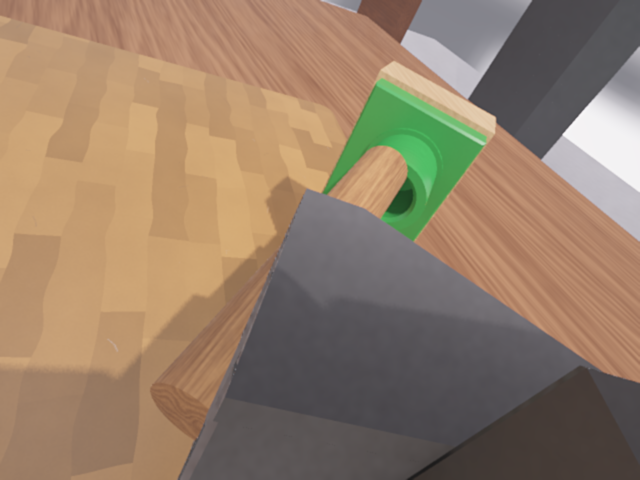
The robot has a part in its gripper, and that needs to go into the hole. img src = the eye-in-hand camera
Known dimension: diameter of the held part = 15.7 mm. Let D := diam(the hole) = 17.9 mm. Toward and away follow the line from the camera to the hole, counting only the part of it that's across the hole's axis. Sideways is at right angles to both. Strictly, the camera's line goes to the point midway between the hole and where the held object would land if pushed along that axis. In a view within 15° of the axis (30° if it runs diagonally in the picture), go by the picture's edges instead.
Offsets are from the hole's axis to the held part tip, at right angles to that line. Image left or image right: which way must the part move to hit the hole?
Image right

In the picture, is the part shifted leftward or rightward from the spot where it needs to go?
It's shifted leftward.

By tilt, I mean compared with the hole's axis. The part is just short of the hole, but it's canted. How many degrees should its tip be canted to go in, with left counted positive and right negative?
+3°

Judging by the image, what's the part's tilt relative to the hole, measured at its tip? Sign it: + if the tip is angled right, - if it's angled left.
3°

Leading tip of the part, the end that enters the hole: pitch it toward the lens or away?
Away

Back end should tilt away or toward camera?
toward

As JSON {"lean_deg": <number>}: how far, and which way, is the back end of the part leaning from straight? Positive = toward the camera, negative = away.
{"lean_deg": -6}

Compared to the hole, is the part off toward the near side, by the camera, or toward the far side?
Toward the near side, 8.8 mm.

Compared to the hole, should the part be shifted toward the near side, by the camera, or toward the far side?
Toward the far side, 8.8 mm.
